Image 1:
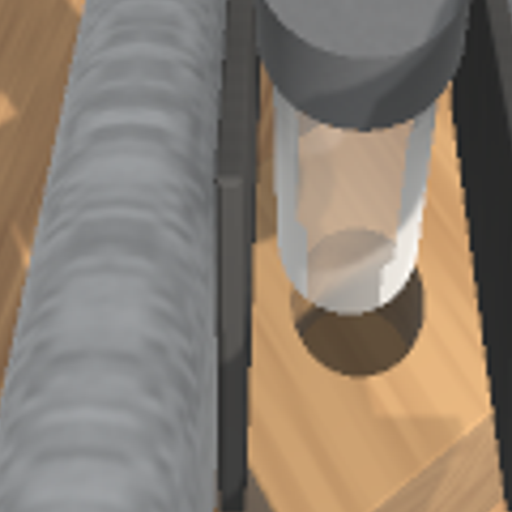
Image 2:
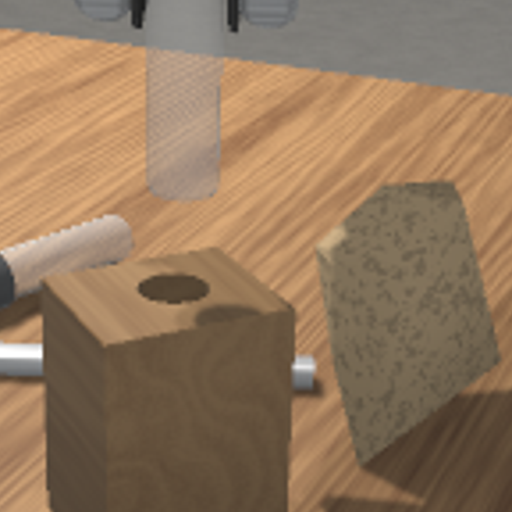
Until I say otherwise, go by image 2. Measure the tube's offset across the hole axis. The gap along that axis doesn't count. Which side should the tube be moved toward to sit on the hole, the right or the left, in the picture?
left
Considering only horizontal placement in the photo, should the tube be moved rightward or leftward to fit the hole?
It should be moved leftward.
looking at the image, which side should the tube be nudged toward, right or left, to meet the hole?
left
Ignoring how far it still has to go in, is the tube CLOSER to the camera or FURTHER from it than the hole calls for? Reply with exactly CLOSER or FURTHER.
FURTHER
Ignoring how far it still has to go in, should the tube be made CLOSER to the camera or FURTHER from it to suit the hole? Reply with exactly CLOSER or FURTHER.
CLOSER
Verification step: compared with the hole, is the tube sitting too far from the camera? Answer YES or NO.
YES
